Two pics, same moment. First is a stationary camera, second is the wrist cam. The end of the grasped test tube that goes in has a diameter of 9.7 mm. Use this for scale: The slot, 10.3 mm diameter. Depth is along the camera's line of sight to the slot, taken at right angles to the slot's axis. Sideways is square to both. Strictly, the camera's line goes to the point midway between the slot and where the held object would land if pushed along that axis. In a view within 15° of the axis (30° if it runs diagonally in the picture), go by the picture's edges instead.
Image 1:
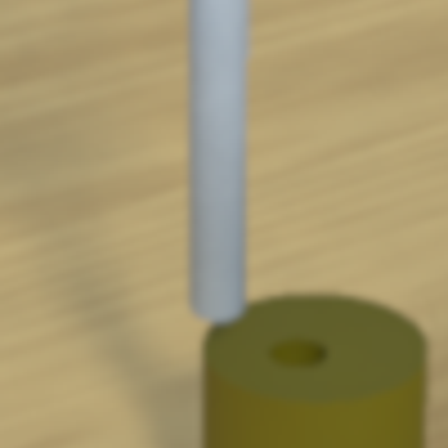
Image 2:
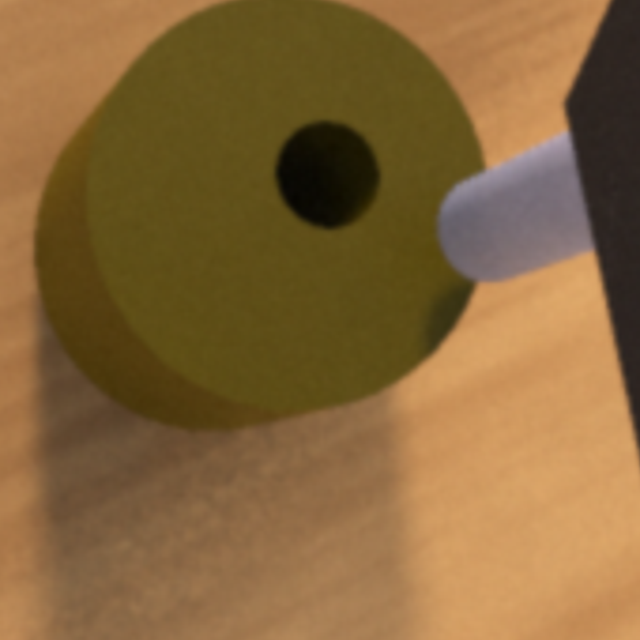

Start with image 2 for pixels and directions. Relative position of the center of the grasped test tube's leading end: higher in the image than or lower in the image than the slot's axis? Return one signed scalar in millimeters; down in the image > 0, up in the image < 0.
11.3
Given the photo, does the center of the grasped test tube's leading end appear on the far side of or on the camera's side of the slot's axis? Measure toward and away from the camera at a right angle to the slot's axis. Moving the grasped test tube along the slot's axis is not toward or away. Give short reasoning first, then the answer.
Image 2: tip at (484, 231), slot at (327, 174)
Image 1: tip at (217, 309), slot at (298, 353)
Let g be the gap along the axis, d the offset away from image 2's camera, and s the offset downward in image 2
s ≈ 11.3 mm
In image 2 it looks 9.7 mm out along the axis: 0.3 g + 0.95 d - 0.09 s = 9.7
In image 1 it looks 7.3 mm out along the axis: 0.87 g - 0.31 d + 0.37 s = 7.3
Solving: g = 6.8 mm, d = 9.1 mm
Answer: far side
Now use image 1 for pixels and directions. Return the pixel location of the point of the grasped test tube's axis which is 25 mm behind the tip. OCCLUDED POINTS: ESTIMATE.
(217, 179)
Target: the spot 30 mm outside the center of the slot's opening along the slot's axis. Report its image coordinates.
(301, 197)
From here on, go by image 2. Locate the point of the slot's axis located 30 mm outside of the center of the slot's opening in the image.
(419, 117)
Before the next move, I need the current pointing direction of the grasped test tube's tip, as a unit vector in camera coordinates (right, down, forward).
[-0.22, 0.32, 0.92]
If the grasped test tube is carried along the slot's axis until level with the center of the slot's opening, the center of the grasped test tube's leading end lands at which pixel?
(462, 240)
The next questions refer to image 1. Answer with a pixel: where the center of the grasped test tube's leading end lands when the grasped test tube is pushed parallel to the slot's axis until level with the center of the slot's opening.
(217, 344)
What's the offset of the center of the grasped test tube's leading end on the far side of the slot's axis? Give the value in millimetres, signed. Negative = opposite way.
3.0
